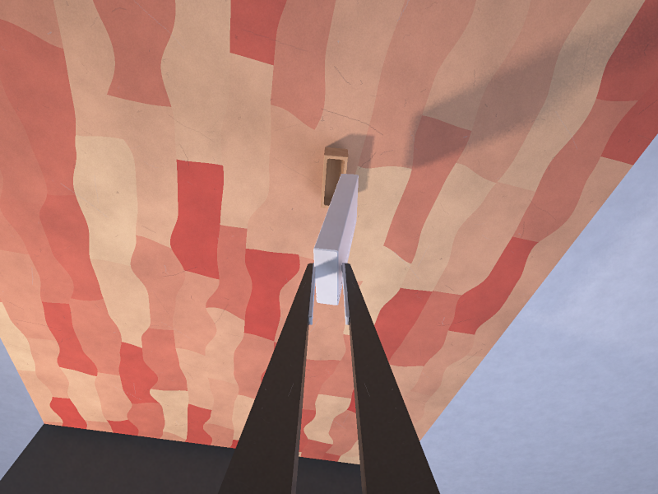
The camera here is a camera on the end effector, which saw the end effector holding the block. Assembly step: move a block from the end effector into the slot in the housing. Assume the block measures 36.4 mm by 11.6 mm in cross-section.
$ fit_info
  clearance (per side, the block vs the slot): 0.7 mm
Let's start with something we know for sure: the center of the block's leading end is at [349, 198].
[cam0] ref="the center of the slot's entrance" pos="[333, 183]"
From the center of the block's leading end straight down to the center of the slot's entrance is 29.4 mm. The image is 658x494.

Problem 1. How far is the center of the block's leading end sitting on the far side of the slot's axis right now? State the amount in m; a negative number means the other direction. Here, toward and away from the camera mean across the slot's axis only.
-0.0005
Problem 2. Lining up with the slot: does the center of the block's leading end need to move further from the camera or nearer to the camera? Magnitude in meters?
0.0005 m further
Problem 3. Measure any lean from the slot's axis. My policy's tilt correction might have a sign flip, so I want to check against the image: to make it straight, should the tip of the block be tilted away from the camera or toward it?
The tip should be tilted away from the camera.
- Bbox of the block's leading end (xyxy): [341, 174, 357, 220]
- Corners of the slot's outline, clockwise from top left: [327, 158], [344, 159], [339, 206], [323, 205]
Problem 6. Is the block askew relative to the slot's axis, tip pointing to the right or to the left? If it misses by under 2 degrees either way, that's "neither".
Right
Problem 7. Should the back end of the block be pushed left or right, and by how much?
Right, 10°
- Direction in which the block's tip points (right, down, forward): [0.19, -0.60, 0.78]
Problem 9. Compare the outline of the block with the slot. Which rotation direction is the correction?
Clockwise
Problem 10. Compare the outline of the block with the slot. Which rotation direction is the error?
Counterclockwise
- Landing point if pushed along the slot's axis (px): [347, 182]
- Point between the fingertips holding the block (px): [328, 266]
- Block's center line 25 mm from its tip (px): [343, 217]
